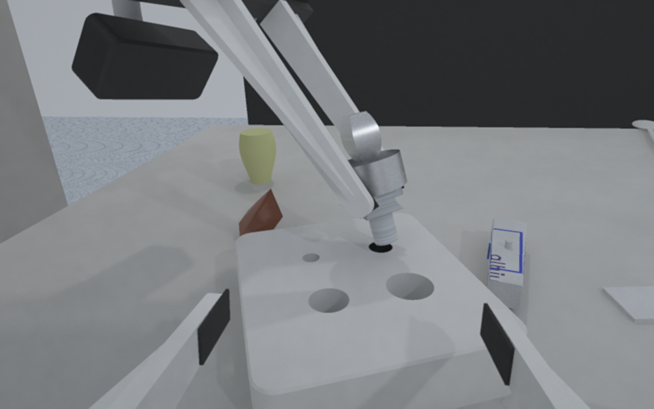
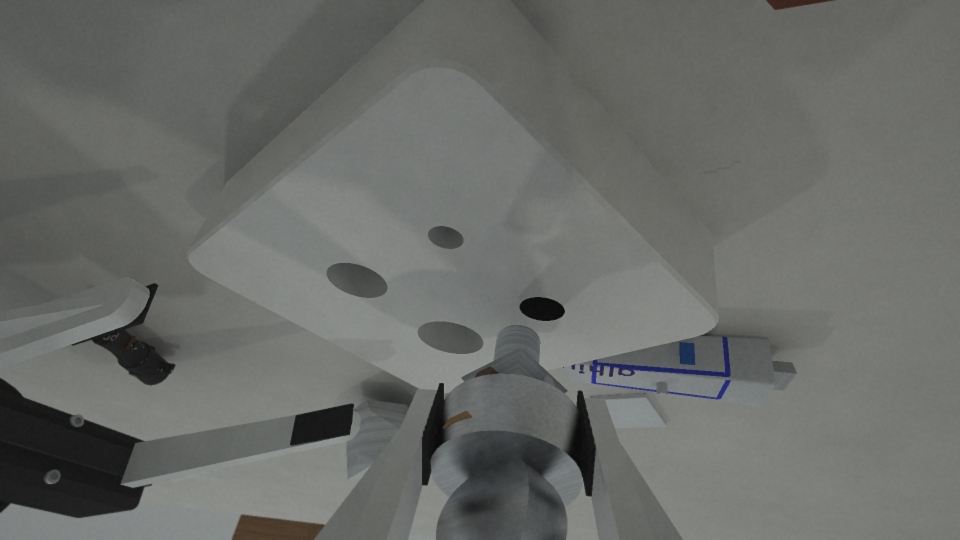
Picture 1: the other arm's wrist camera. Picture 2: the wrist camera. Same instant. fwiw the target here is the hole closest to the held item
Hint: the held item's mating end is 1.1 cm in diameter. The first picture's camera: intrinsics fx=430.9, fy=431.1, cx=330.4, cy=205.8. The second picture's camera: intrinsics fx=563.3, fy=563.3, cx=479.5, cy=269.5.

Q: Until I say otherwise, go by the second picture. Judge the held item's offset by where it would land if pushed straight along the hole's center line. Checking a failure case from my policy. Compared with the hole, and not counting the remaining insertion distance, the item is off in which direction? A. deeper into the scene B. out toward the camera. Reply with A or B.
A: A
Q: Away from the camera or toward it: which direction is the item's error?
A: Away from the camera.
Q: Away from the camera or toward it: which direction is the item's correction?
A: Toward the camera.
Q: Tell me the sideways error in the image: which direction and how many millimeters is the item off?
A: Left, 4.9 mm
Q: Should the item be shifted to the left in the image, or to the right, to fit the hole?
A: It should be shifted to the right.
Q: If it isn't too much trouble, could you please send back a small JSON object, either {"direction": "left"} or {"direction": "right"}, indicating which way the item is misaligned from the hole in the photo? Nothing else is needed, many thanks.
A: {"direction": "left"}
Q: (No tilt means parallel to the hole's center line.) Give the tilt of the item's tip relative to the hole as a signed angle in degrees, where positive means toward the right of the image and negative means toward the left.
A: -2°
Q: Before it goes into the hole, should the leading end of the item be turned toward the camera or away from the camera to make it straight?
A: toward
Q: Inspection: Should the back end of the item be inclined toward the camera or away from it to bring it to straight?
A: The back end should be inclined 17° away from the camera.
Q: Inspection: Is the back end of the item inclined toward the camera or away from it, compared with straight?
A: The back end is inclined 17° toward the camera.
